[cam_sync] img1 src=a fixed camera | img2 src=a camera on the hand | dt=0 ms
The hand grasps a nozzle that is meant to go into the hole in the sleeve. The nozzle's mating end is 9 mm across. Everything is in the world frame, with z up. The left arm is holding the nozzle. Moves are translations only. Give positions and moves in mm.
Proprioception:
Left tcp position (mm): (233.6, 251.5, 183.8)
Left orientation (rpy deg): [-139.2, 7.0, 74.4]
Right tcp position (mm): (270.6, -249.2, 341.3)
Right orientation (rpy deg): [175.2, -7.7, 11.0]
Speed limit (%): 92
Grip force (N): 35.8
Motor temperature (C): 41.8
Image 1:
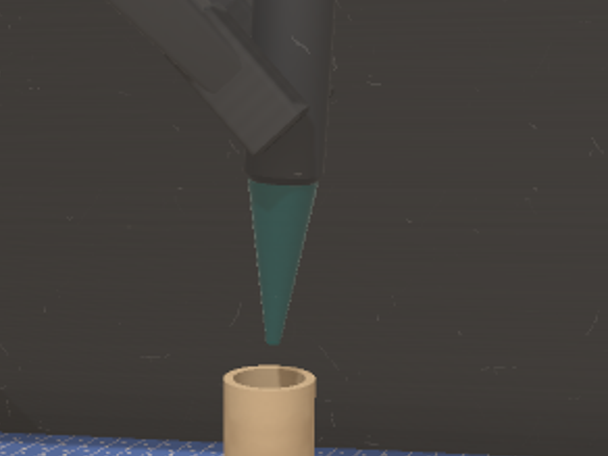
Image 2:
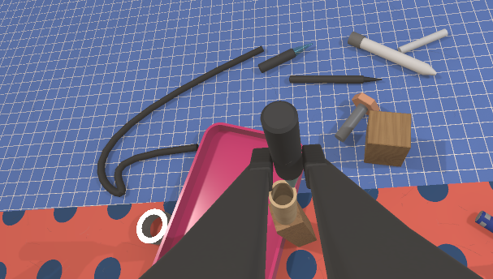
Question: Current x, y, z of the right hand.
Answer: (270.6, -249.2, 341.3)
